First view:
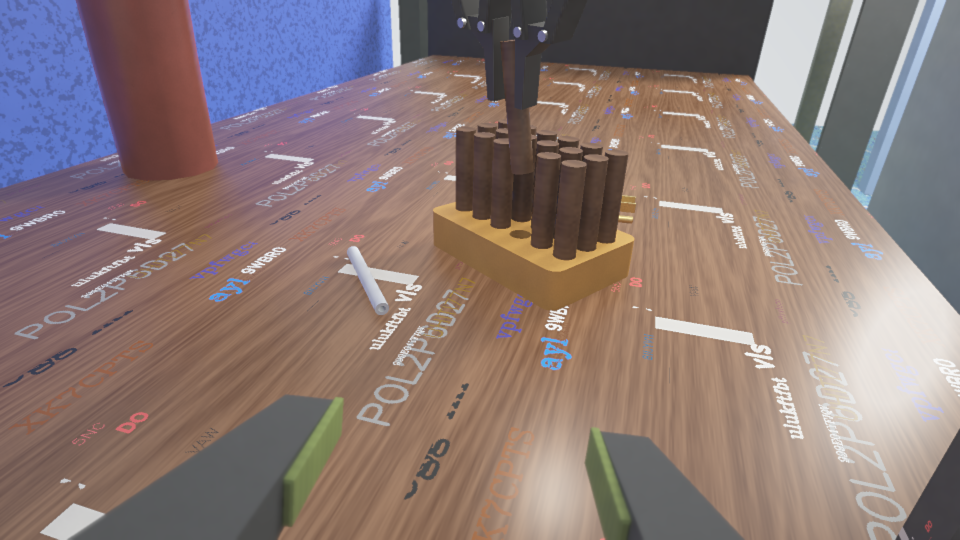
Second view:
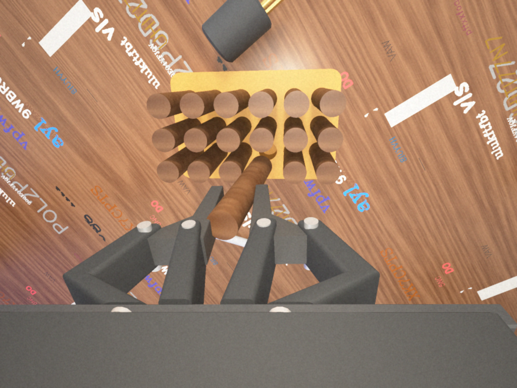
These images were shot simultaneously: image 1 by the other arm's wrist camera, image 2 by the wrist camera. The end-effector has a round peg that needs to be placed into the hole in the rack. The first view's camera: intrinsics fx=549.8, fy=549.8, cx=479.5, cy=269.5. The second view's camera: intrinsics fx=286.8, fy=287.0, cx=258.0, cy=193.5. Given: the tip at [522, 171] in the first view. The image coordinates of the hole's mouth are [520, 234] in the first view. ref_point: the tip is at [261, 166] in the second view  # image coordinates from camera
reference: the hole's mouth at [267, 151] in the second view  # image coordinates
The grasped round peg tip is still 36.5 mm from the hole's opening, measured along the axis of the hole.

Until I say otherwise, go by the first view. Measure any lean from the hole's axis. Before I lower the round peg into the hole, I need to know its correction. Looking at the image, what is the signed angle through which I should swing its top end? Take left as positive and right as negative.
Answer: -8°
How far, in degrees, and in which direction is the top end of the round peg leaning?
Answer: 8° to the left
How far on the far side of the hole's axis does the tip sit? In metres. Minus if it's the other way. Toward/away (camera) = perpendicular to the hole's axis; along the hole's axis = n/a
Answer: 0.0009
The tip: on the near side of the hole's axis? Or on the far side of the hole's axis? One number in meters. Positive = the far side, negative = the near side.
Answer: 0.0009
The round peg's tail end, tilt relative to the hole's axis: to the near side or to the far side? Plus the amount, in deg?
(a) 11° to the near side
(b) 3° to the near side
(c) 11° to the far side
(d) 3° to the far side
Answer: d
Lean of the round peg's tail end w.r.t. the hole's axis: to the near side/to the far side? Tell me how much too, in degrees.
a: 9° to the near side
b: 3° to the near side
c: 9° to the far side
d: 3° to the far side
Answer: d
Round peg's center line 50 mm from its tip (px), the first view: [514, 73]
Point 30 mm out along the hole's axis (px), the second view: [264, 162]
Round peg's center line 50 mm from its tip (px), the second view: [234, 206]
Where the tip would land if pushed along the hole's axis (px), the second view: [265, 151]
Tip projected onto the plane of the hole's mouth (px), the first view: [518, 233]
